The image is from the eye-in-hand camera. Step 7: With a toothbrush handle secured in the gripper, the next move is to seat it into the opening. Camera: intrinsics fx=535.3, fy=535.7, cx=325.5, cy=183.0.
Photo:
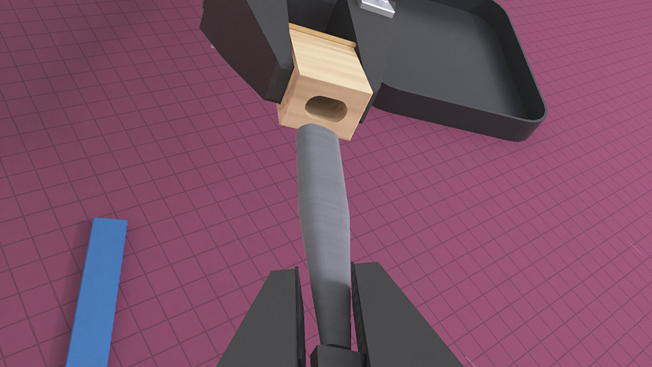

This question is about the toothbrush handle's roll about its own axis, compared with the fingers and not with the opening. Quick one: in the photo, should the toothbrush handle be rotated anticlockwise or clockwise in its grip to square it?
It should be rotated anticlockwise in its grip.
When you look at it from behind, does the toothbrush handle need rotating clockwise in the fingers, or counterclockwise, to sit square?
counterclockwise
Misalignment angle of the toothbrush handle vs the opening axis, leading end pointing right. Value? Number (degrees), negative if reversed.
5
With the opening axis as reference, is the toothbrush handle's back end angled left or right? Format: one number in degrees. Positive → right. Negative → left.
-5
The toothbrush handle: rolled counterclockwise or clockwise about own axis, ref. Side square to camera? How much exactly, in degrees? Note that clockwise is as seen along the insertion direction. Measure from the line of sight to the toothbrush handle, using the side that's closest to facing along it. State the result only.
clockwise, 27°
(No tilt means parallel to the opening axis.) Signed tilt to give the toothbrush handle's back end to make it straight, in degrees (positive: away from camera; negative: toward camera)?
+3°
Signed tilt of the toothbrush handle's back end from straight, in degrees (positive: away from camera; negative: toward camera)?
-3°
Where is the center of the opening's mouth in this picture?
(326, 109)
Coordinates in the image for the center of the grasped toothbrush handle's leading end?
(316, 131)
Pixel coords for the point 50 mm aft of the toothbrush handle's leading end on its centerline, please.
(325, 232)
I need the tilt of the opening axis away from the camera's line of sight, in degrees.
34°
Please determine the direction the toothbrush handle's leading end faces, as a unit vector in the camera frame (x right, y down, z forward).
[-0.06, -0.63, 0.78]
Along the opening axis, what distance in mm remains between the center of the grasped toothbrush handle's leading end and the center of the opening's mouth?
11.9 mm
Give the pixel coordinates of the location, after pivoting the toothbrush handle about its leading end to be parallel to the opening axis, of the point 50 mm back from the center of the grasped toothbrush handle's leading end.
(343, 234)
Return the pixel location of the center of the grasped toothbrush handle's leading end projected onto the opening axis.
(331, 128)
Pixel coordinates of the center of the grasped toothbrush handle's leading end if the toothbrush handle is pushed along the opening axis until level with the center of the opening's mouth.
(311, 112)
